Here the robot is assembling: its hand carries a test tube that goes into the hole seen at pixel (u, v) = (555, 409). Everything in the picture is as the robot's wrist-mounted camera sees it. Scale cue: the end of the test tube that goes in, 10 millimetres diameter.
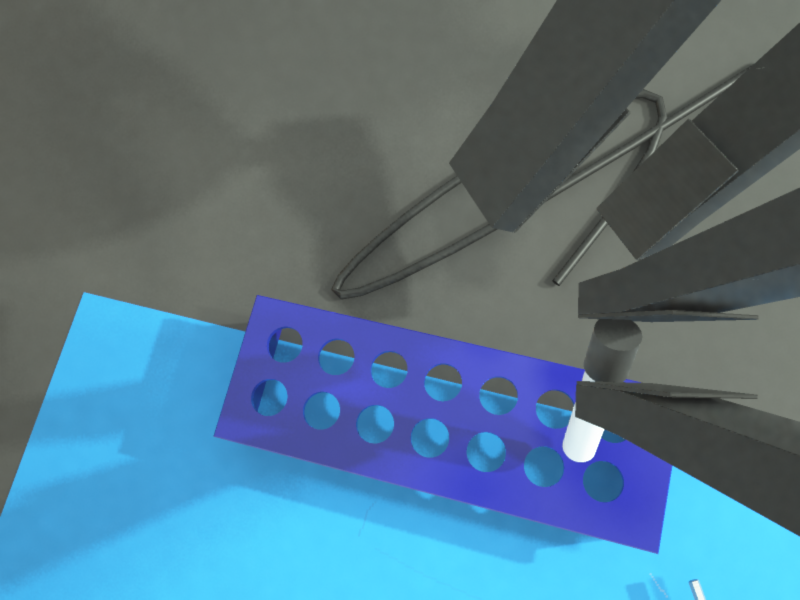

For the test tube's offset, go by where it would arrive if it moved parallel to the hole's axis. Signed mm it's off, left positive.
-5 mm
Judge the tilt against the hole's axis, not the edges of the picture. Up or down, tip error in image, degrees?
Down 28.9°
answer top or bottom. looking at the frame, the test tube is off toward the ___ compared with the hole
bottom
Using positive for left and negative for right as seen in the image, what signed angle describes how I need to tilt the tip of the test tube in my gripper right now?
-4.8°
